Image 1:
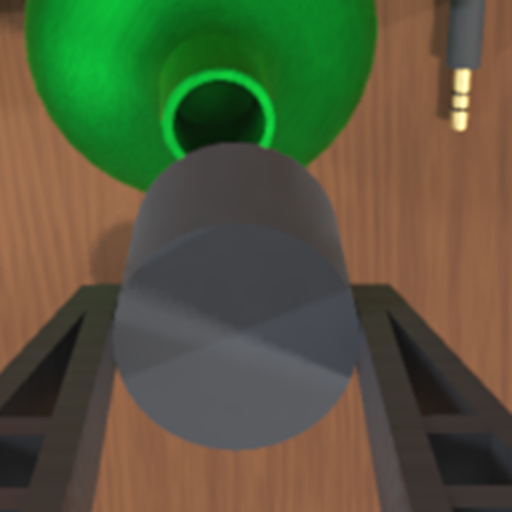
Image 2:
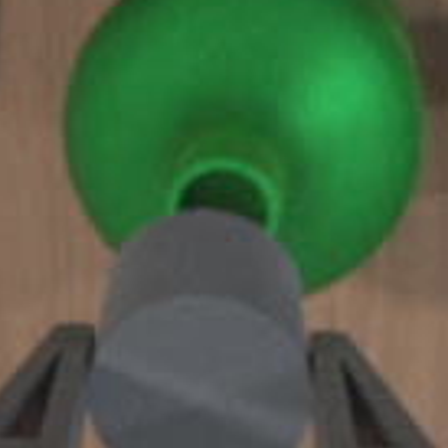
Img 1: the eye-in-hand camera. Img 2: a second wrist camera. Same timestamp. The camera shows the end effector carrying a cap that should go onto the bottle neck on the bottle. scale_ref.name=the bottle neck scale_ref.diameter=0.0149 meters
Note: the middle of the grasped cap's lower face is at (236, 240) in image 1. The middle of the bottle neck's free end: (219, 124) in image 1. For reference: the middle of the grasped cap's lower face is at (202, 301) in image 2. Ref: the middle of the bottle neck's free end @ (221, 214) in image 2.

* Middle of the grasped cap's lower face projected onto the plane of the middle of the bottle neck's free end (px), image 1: (216, 128)
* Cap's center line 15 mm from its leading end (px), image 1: (236, 298)
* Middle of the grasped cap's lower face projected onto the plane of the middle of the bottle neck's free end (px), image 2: (225, 210)
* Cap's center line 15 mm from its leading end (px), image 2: (200, 359)
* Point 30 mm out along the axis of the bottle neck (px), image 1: (236, 215)
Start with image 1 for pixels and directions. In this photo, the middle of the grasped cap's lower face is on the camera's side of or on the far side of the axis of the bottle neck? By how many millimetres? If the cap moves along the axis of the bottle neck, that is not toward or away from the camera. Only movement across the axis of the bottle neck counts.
0.5 mm to the far side
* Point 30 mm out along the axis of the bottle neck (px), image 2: (202, 290)
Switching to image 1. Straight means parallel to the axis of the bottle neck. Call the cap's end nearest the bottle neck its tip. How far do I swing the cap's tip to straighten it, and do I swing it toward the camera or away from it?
4°, toward the camera
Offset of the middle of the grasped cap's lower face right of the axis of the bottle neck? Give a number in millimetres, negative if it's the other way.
-0.5
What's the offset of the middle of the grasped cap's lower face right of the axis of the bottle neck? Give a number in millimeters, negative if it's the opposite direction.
-0.5
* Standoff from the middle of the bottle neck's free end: 35.2 mm
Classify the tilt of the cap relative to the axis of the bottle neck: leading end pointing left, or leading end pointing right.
Right
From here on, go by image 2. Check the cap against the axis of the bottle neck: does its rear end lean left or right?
Right
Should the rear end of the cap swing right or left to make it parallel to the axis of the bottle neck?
Left
